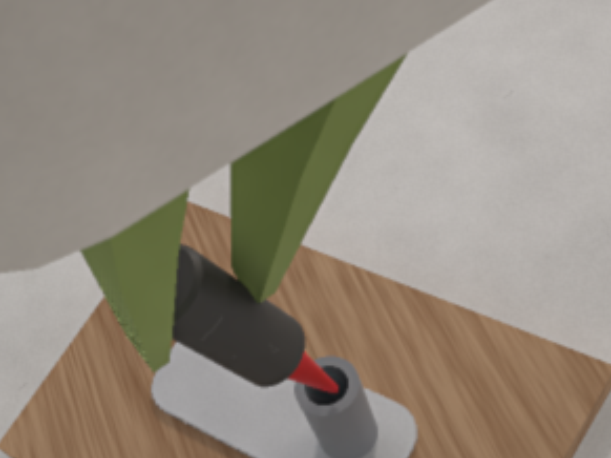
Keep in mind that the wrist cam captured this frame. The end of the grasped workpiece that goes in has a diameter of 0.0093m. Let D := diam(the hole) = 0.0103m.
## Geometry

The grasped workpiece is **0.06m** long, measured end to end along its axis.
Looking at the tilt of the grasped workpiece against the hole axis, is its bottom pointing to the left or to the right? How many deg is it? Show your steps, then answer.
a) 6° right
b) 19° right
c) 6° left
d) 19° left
Bottom at (334, 389)
50 mm back along its center line: (199, 305)
If it were straight, that would be at (279, 263)
The difference has a component of 91.3 px to the left
At about 5.55 px/mm, that's 91.3 / 5.55 = 16.5 mm
Its rear end leans asin(16.5 / 50) = 19° that way, so its bottom points to the right
Answer: b
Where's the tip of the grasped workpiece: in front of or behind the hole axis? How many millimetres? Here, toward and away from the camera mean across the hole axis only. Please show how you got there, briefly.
Bottom at (334, 389), hole at (326, 385)
Gap along the axis ≈ 2.3 mm
Pushed straight in, it lands at (336, 393)
Its miss has a component of 11.9 px toward the viewer
Scale that way ≈ 3.85 px/mm
Offset = 11.9 / 3.85 = 3.1 mm
Answer: 3.1 mm in front
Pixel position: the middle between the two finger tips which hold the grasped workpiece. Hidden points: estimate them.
(201, 317)
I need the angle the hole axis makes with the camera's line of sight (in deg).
30
